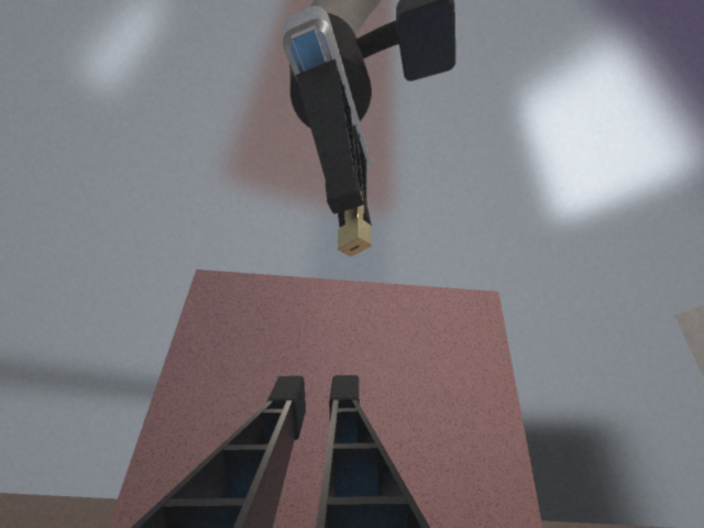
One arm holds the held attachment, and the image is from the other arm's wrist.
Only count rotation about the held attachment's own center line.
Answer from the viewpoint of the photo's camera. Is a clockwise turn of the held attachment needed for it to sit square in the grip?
Yes
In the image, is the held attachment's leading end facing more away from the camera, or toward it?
Toward
